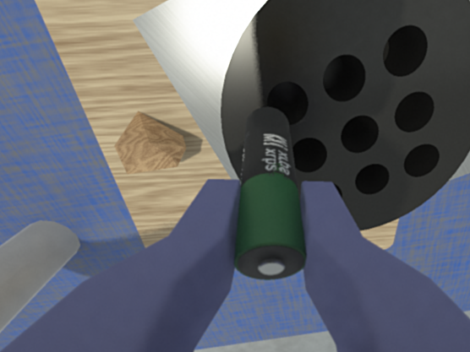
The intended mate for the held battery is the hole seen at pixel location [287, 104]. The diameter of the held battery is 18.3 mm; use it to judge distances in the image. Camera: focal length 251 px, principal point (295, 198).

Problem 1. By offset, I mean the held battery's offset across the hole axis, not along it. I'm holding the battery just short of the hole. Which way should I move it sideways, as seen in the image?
Right.

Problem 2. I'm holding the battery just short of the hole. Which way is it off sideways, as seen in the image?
Left.

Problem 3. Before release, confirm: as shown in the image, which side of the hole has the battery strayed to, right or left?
Left

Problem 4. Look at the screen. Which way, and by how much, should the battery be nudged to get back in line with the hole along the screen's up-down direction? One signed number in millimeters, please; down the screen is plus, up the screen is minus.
-6.4 mm

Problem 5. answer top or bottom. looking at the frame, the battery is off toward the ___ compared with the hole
bottom

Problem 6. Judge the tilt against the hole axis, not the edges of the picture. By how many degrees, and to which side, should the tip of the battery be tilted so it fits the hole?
2° to the right

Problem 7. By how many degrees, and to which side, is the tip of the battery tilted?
2° to the left

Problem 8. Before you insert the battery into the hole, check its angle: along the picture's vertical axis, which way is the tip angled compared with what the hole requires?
Up

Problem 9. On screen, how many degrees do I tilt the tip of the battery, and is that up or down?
15°, down

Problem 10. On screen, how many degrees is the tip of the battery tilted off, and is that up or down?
15°, up
